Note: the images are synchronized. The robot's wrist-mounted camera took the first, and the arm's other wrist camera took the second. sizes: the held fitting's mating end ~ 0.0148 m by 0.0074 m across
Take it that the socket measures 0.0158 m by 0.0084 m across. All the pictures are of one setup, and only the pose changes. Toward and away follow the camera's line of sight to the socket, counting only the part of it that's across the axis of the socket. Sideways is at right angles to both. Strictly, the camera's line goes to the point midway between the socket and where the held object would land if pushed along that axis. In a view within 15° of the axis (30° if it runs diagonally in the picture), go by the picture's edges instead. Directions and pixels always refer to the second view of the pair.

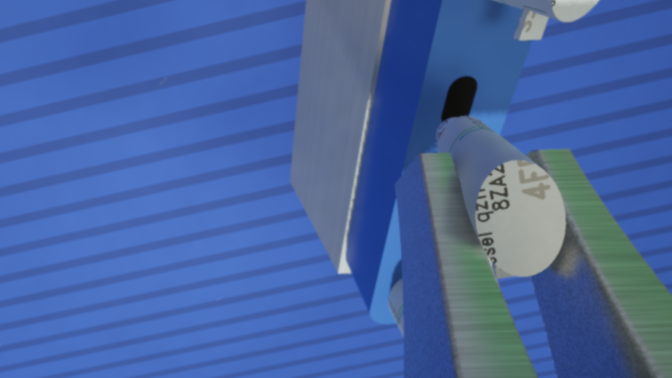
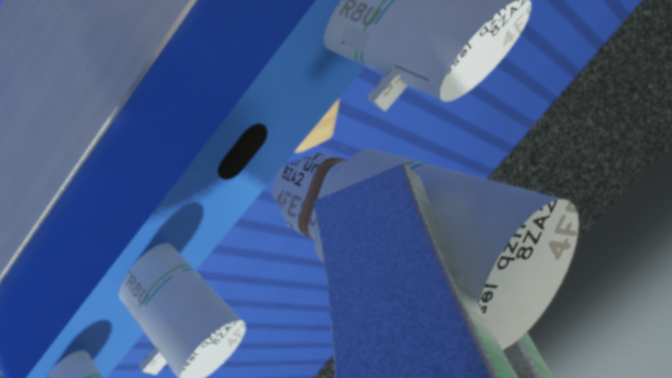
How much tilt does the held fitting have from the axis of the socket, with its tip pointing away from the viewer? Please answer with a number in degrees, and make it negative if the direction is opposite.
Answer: 15.7

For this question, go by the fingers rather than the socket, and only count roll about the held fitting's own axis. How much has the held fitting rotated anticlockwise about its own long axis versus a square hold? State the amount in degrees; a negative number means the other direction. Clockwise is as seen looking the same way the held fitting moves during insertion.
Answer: 17.7

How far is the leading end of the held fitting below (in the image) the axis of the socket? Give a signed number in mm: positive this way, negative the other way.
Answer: 0
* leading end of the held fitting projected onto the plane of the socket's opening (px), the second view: [206, 126]

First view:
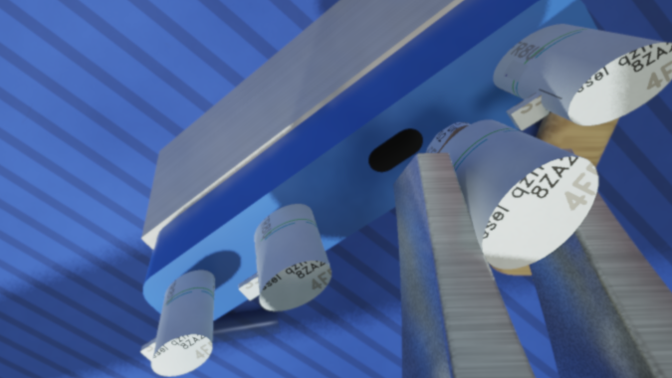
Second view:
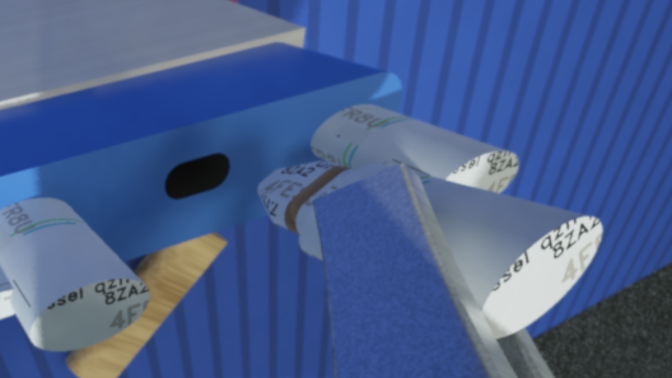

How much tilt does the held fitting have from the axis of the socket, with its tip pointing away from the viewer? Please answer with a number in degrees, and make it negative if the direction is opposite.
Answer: 5.6

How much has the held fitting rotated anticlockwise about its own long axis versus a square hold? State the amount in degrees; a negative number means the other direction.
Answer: -27.3

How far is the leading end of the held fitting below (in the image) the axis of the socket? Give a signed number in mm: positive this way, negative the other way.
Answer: -6
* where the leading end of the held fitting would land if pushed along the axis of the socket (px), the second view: [233, 160]
